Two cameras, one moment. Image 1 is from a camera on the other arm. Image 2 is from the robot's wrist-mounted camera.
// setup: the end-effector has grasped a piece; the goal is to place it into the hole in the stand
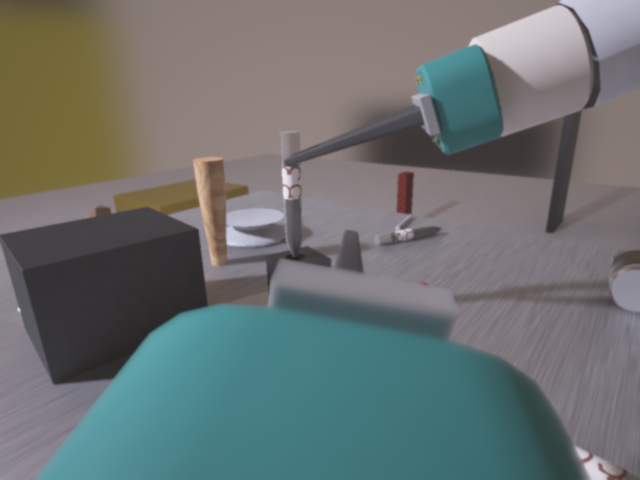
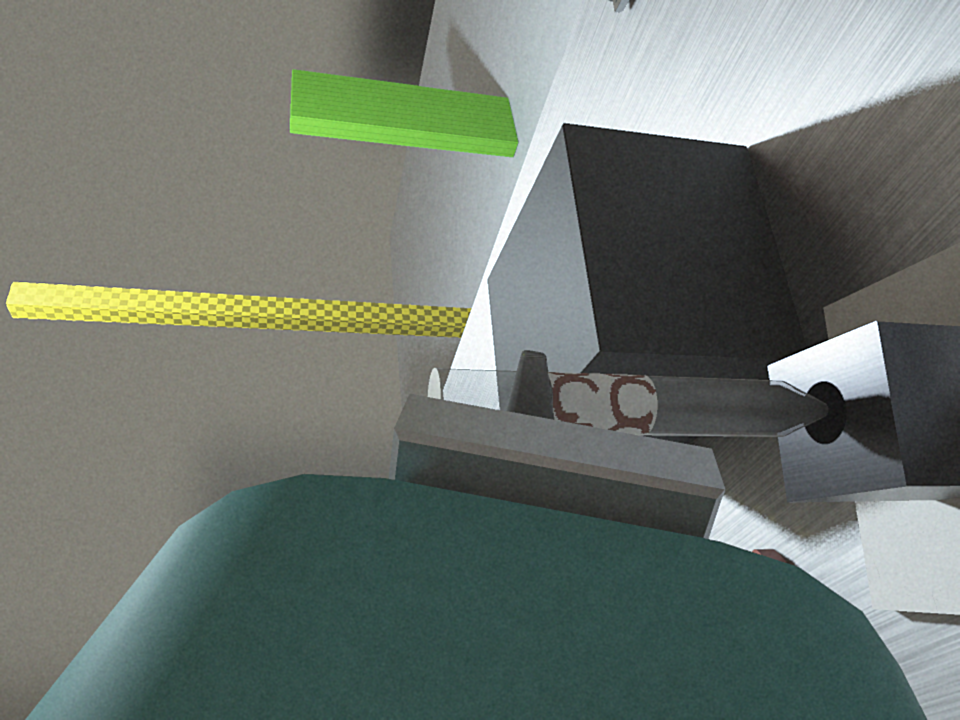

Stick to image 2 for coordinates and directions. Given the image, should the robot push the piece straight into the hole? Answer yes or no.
Yes. It's lined up and straight, so guide it straight in.
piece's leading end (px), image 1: (295, 256)
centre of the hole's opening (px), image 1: (295, 256)
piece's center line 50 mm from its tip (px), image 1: (292, 191)
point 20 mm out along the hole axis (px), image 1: (294, 231)
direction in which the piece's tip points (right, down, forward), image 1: [0.02, 0.95, 0.33]
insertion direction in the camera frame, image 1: [0.02, 0.94, 0.33]
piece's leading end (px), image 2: (823, 409)
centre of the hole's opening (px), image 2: (823, 412)
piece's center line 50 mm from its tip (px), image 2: (626, 404)
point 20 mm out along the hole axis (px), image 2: (748, 411)
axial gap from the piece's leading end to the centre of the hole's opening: 0.2 mm
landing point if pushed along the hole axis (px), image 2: (824, 409)
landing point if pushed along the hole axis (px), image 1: (295, 256)
